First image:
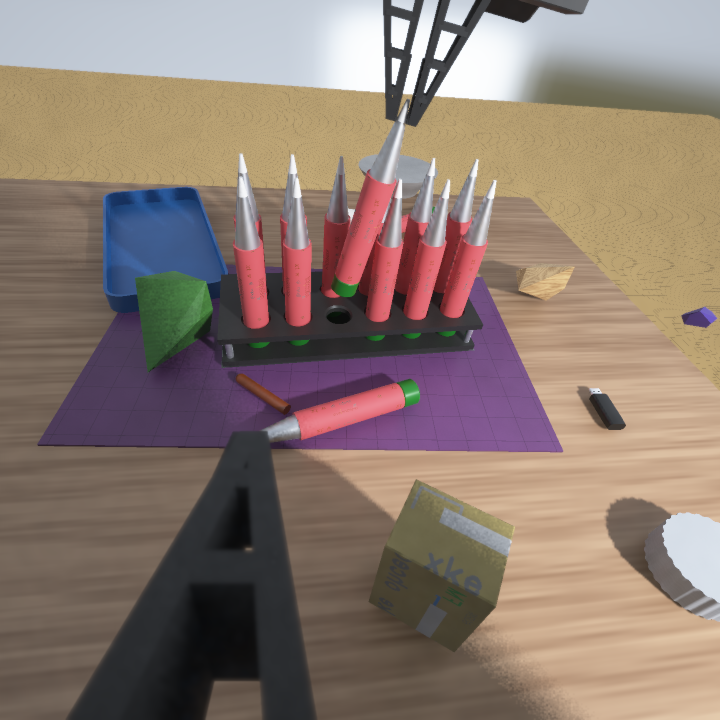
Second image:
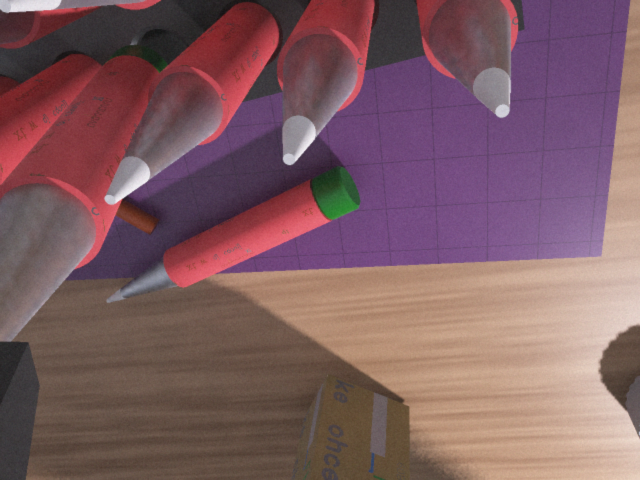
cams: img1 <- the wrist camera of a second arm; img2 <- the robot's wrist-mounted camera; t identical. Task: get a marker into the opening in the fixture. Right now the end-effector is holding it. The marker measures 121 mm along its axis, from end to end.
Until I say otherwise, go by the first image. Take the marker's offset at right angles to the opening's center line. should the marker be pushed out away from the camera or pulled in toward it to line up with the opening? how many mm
pulled in toward the camera, 1.6 mm

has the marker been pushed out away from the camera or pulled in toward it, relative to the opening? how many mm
pushed out away from the camera, 1.6 mm

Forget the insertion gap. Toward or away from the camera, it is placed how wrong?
Too far away from the camera

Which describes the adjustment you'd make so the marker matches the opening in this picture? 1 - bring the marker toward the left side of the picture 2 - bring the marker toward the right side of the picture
1

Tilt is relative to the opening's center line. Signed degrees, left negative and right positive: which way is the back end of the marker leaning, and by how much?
+11°

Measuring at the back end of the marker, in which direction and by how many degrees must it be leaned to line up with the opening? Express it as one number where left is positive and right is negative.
+11°

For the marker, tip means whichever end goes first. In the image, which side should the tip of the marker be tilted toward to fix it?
Right
